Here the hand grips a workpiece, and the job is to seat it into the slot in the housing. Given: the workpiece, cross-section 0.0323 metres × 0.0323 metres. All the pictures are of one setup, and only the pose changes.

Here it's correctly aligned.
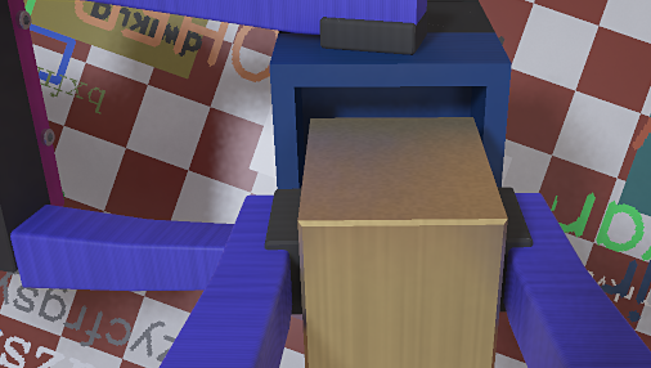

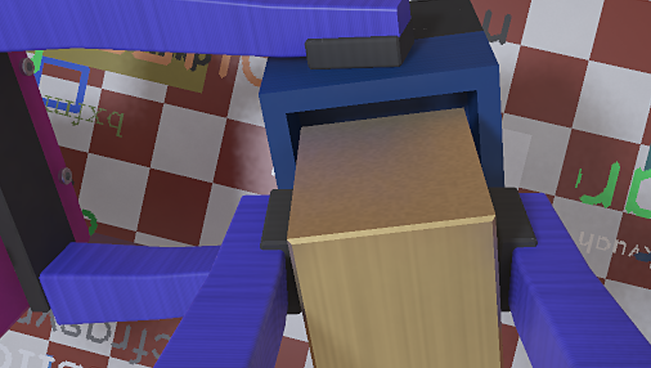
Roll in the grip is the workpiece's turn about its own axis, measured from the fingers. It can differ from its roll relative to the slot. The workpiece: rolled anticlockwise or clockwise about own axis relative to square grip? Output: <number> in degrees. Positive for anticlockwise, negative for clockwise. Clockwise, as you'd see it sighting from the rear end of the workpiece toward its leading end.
7
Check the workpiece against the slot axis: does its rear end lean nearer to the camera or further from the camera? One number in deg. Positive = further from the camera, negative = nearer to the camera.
0
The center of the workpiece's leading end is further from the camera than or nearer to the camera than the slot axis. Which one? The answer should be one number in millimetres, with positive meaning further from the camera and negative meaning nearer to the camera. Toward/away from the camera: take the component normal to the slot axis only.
-3
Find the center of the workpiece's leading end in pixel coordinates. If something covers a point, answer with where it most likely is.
(390, 187)
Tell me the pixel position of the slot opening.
(391, 185)

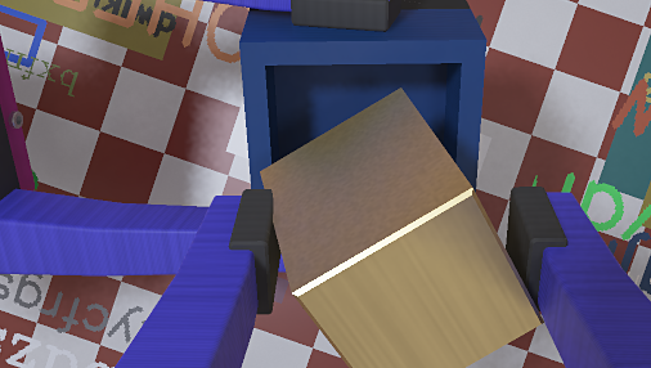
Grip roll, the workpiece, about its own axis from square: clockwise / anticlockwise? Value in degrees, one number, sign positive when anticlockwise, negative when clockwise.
28
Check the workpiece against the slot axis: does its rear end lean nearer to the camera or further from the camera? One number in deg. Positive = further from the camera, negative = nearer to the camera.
1
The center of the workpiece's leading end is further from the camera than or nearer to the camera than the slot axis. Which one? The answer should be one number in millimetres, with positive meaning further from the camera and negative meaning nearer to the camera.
4
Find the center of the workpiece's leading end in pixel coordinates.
(367, 188)
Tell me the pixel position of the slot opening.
(364, 153)

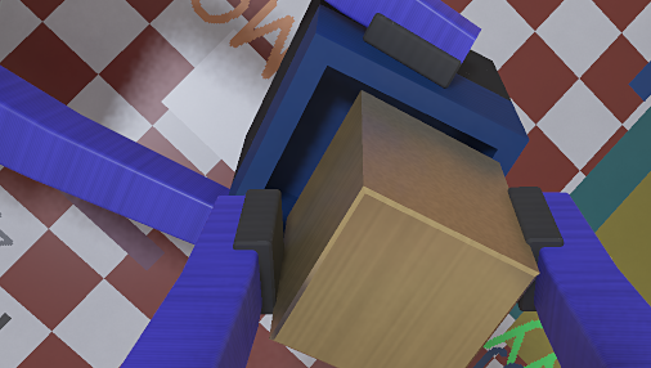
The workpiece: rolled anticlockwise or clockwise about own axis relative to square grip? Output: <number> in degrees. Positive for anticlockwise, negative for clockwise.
-29
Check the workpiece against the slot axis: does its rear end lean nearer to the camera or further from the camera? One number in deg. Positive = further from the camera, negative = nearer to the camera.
0
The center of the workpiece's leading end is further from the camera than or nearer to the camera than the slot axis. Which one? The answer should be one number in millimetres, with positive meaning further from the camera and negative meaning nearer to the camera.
-1
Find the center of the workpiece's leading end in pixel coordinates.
(391, 189)
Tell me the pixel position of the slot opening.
(370, 186)

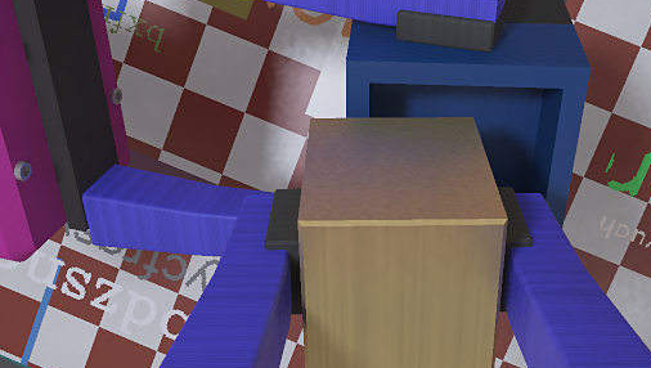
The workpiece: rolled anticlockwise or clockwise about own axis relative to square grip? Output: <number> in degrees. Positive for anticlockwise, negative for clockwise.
0
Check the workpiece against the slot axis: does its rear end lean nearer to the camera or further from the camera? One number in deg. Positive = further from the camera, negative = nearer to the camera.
-6
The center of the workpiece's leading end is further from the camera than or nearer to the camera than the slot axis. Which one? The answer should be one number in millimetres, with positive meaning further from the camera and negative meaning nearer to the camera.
-1
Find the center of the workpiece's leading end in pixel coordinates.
(391, 189)
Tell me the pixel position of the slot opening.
(459, 168)

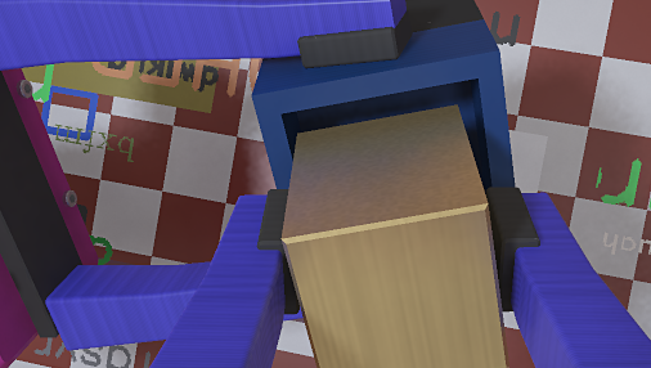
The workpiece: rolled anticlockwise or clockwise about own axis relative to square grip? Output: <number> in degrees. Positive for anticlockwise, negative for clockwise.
10
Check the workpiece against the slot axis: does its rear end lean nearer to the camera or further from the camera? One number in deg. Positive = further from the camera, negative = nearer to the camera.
0
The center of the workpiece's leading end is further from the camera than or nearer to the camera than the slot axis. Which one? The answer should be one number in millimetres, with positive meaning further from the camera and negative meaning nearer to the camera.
1
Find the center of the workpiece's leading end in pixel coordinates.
(390, 189)
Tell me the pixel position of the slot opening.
(395, 184)

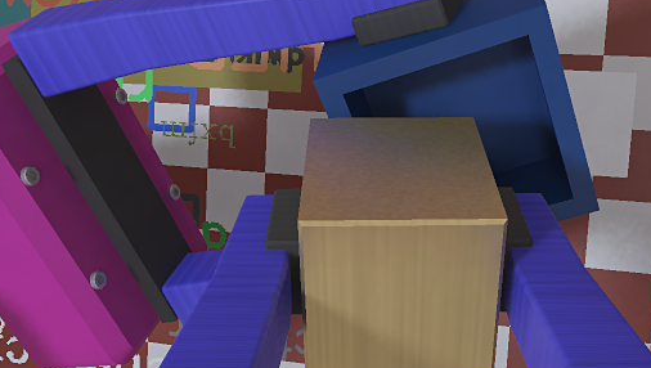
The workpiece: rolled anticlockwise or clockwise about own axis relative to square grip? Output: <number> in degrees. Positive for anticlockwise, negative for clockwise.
0
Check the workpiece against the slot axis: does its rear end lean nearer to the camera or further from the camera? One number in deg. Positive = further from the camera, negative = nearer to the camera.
-3
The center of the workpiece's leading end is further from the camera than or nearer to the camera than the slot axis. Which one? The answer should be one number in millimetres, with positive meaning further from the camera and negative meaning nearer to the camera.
5
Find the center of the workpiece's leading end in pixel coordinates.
(391, 189)
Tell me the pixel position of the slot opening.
(461, 148)

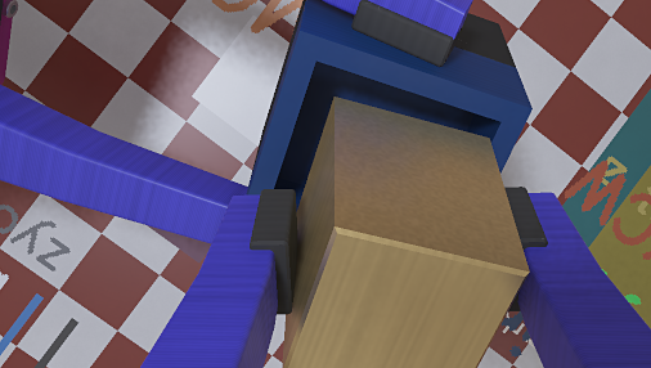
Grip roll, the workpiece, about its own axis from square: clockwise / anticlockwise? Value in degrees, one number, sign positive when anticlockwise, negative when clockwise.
-18
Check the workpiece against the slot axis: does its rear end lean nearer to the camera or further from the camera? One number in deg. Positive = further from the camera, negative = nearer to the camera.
4
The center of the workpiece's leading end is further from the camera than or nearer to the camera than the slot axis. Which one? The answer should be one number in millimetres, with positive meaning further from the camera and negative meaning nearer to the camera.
0
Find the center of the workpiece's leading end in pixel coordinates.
(387, 182)
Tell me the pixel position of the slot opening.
(377, 174)
